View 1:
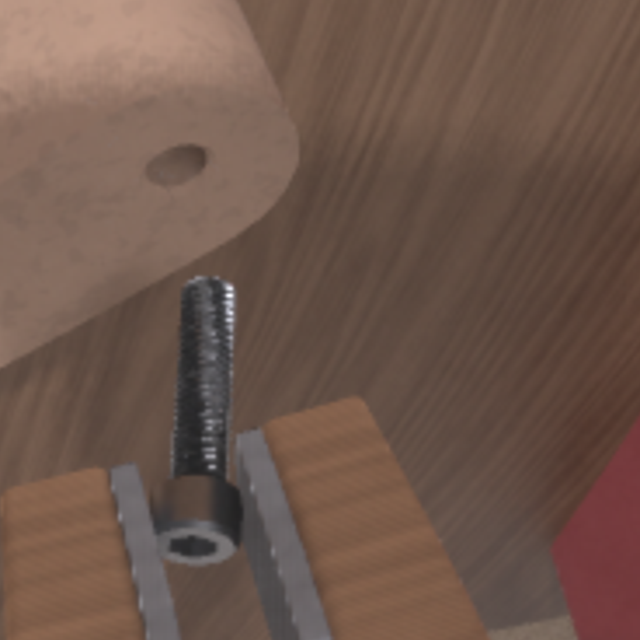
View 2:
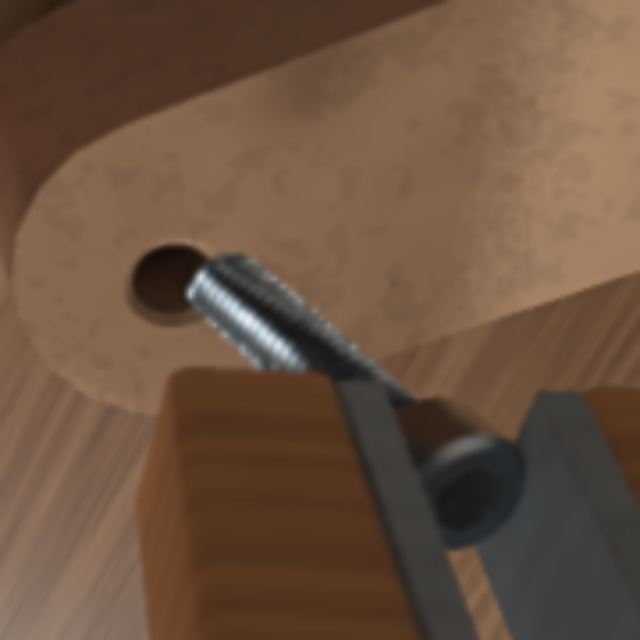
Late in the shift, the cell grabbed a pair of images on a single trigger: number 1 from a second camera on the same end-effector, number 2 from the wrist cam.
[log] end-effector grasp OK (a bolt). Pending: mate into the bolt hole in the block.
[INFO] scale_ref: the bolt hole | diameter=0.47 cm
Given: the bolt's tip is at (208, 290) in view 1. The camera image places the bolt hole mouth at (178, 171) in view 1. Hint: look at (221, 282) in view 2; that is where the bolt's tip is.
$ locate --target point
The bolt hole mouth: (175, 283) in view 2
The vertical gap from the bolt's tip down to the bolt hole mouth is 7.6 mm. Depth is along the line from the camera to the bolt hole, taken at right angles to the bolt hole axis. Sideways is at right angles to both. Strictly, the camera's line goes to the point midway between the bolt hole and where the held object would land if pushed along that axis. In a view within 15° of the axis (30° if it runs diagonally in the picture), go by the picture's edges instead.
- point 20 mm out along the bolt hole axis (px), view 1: (258, 416)
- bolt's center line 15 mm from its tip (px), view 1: (198, 484)
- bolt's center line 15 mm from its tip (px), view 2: (403, 442)
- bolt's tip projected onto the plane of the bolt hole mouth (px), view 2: (186, 221)
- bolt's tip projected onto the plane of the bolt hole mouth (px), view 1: (180, 205)

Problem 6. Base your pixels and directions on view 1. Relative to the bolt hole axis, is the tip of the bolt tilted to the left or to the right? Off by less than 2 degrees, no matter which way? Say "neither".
right

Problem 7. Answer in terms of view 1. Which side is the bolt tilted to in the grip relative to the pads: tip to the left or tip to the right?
right

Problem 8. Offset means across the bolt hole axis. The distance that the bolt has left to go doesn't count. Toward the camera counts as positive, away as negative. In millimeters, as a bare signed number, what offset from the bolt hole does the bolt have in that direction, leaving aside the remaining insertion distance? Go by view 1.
-3.9

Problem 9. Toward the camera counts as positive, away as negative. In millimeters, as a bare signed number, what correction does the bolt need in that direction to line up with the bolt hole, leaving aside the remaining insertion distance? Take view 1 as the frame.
3.9
